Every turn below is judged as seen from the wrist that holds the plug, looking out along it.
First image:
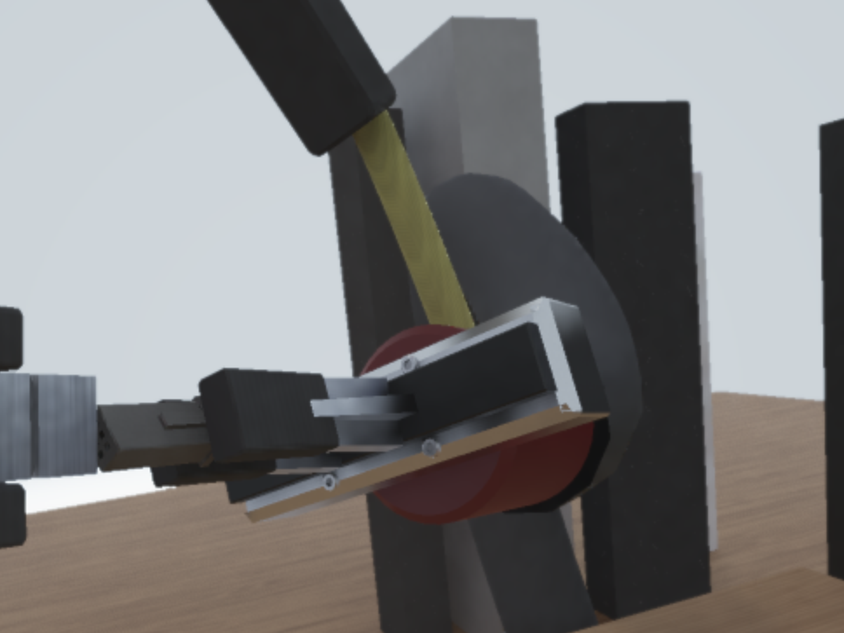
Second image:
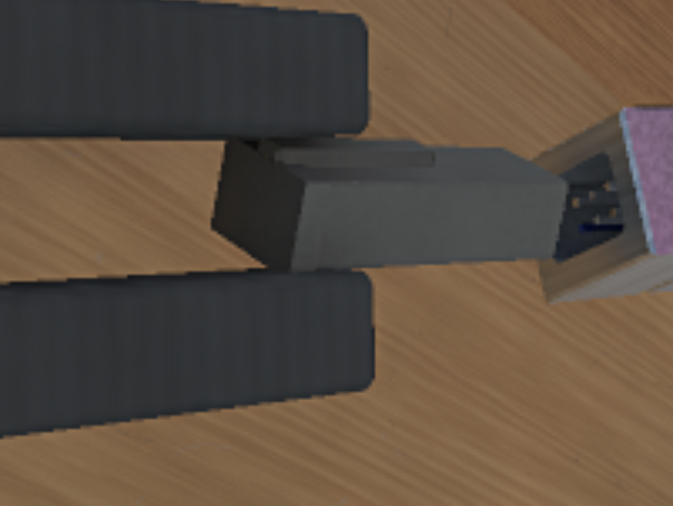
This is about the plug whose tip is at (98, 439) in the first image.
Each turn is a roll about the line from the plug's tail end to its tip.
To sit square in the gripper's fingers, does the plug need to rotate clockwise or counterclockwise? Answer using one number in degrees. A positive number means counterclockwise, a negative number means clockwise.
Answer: +20
